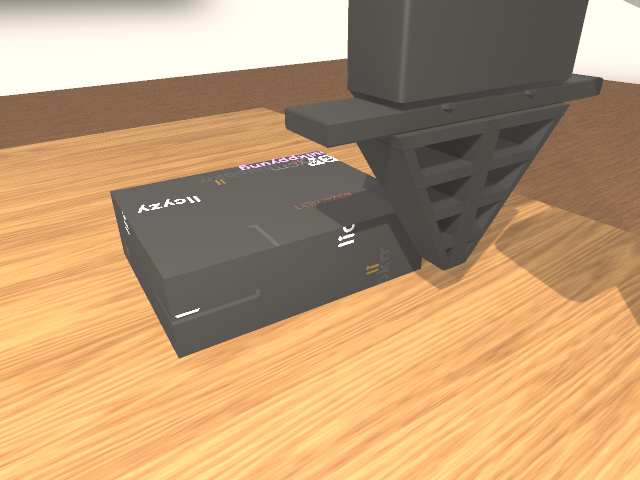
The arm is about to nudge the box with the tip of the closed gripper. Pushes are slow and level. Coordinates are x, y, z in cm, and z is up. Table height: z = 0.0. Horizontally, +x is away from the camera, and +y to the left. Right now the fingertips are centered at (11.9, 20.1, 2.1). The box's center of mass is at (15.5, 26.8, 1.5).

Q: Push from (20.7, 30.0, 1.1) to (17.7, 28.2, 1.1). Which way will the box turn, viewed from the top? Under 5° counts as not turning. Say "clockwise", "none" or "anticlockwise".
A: none
